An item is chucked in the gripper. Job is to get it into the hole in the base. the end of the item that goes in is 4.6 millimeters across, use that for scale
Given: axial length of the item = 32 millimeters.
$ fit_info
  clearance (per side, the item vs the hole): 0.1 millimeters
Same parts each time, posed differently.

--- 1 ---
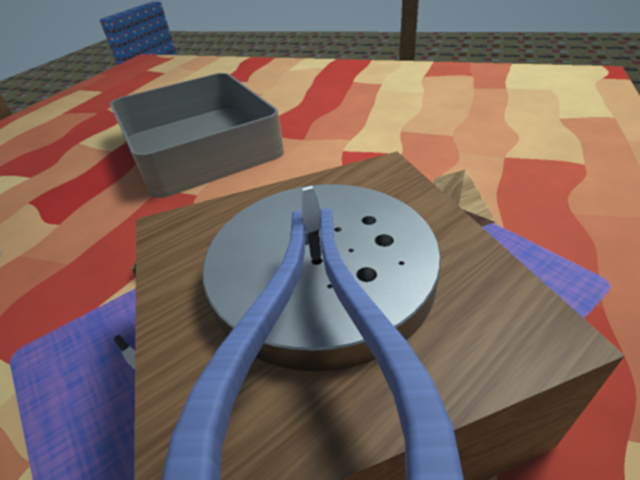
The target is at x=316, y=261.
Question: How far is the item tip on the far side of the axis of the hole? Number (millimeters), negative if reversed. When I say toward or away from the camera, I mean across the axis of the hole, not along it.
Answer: 0.0
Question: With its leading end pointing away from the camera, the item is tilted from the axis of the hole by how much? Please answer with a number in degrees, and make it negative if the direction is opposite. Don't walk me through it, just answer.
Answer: 0
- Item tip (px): x=316, y=255
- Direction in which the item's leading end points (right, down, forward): [0.08, 0.75, 0.65]

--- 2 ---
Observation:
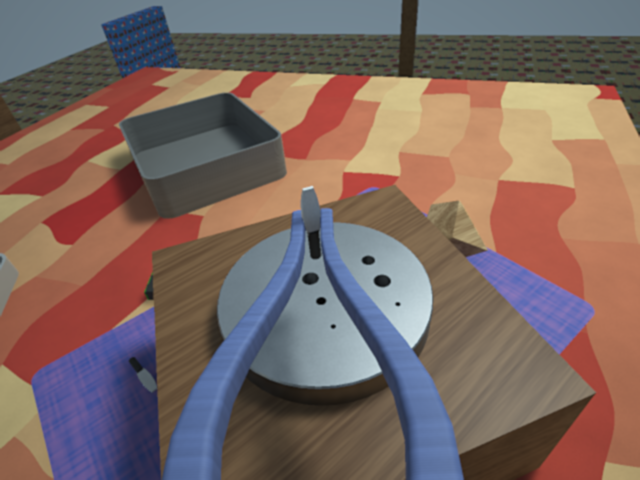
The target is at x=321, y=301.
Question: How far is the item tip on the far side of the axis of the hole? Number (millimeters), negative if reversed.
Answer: 0.0
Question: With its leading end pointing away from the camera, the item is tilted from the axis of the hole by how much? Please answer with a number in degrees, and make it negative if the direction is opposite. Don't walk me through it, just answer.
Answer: 0
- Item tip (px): x=315, y=255
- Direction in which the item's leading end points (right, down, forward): [0.08, 0.75, 0.65]

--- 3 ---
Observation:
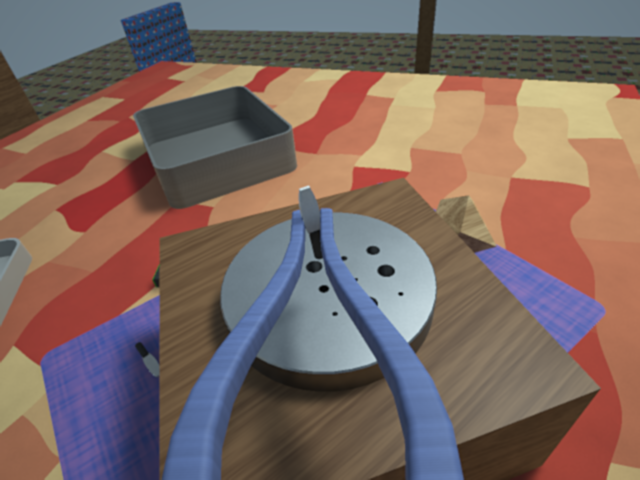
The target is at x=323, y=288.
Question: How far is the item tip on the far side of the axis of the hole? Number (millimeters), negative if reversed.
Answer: -3.7
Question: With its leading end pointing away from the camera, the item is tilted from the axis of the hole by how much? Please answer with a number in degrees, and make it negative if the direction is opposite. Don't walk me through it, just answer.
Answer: -1
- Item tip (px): x=319, y=255
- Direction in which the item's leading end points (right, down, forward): [0.17, 0.75, 0.64]

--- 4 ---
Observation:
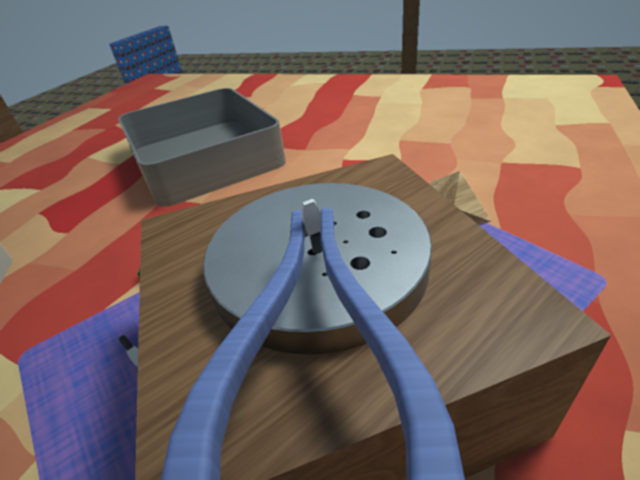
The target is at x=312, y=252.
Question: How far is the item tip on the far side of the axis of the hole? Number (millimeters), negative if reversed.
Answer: -2.5
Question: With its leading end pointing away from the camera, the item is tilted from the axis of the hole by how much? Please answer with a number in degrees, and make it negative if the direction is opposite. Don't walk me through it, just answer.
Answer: 20
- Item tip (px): x=317, y=249
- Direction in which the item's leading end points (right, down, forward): [0.10, 0.52, 0.85]

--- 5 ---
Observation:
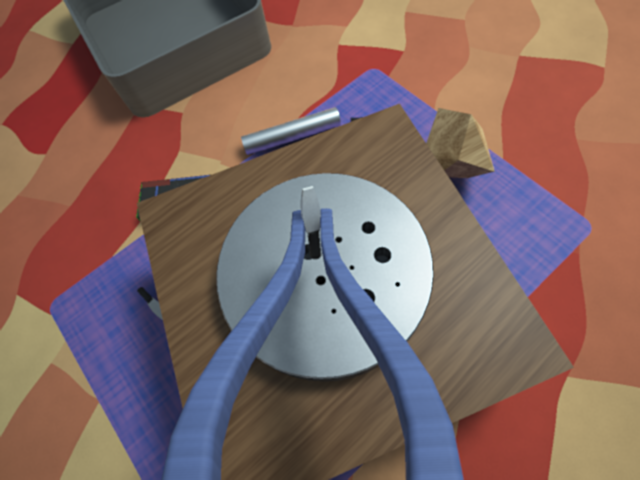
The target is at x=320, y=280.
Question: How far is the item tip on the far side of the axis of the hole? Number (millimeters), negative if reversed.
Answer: 3.4
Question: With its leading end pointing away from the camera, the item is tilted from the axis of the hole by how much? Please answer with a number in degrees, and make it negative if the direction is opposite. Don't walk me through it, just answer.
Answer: -24
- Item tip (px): x=315, y=255
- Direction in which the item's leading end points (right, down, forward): [0.08, 0.75, 0.65]

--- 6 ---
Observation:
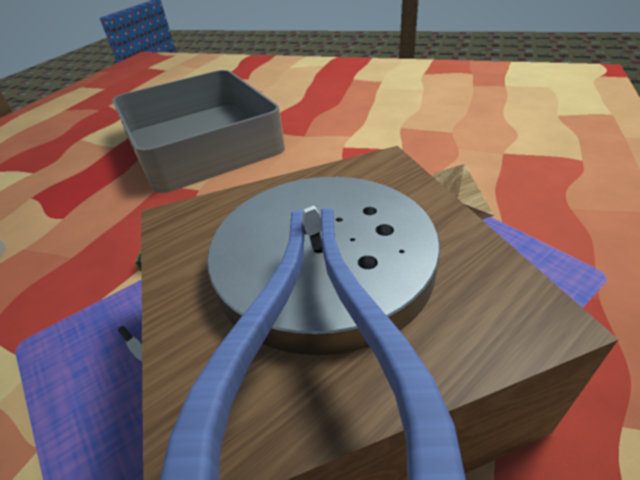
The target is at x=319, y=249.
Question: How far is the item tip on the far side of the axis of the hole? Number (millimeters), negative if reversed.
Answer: 1.8
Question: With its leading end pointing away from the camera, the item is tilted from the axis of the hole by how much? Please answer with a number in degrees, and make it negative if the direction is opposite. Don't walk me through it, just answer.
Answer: 26
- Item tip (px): x=316, y=245
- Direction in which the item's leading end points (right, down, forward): [0.07, 0.39, 0.92]

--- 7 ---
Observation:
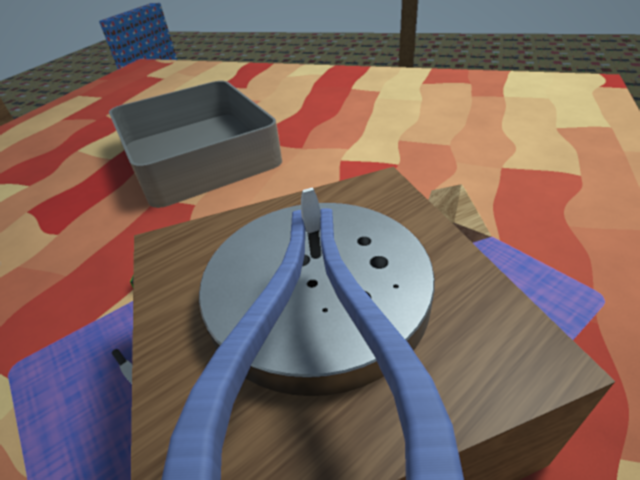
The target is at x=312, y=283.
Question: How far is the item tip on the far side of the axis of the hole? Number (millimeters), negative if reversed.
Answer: 5.2
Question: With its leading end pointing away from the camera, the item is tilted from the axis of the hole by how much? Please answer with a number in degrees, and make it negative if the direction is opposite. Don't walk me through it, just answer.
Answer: 2
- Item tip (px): x=316, y=255
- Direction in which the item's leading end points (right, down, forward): [0.08, 0.73, 0.68]

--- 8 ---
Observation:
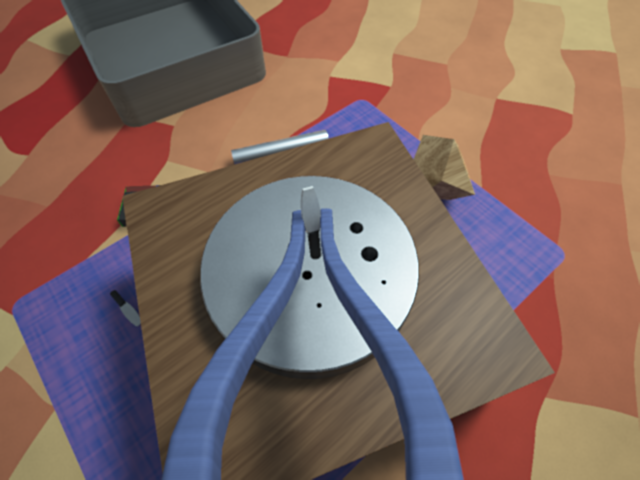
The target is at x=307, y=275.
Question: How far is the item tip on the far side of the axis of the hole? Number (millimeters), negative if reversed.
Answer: -0.5
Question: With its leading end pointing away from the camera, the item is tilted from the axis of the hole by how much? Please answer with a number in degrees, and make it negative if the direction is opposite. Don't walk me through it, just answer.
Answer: -18
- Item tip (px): x=315, y=255
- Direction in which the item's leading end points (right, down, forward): [0.08, 0.75, 0.65]
